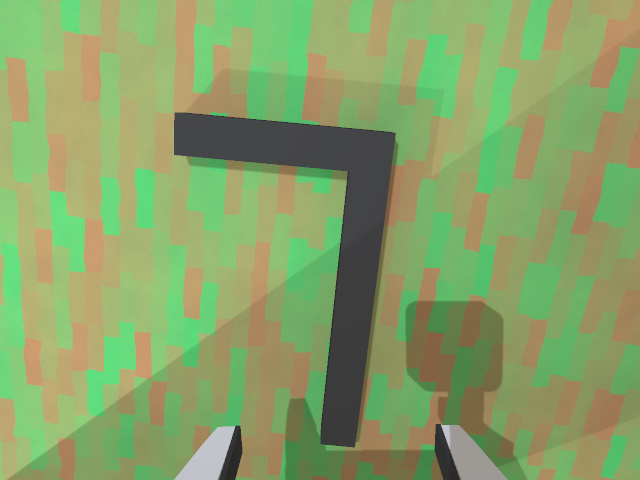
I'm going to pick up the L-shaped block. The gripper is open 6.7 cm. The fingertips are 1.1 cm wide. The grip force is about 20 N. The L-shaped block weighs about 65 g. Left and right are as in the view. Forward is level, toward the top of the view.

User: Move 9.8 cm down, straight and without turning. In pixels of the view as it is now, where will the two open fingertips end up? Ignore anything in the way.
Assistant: (274, 319) and (396, 317)

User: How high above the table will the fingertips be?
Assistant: -0.7 cm

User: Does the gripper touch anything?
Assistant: Yes.
